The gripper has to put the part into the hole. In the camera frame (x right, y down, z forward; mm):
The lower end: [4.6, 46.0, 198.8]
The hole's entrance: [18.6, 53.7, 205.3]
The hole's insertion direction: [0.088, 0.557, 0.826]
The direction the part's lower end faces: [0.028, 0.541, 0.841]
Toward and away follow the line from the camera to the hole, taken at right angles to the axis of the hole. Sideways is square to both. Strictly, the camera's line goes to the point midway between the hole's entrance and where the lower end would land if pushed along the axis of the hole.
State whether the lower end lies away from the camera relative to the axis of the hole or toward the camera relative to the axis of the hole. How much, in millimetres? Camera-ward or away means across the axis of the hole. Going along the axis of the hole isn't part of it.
Away, 3.7 mm
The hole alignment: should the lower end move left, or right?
Right
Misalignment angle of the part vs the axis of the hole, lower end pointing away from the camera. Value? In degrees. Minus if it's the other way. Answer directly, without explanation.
1
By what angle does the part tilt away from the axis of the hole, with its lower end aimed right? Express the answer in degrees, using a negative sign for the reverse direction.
-3
